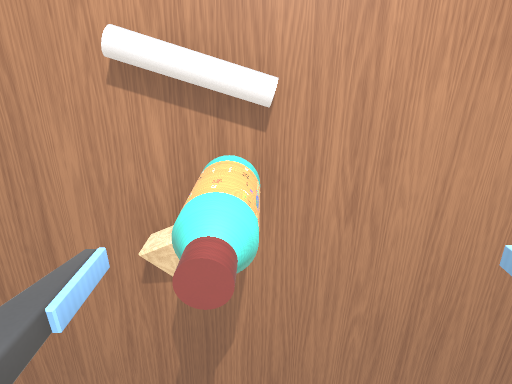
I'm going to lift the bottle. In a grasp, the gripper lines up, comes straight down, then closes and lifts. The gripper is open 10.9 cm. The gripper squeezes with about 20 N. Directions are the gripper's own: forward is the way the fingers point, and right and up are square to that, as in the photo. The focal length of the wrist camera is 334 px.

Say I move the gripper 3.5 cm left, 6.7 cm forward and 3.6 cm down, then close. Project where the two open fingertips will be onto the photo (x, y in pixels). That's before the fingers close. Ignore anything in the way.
(111, 245) and (325, 244)

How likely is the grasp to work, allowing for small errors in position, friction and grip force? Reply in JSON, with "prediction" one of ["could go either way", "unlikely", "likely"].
{"prediction": "could go either way"}
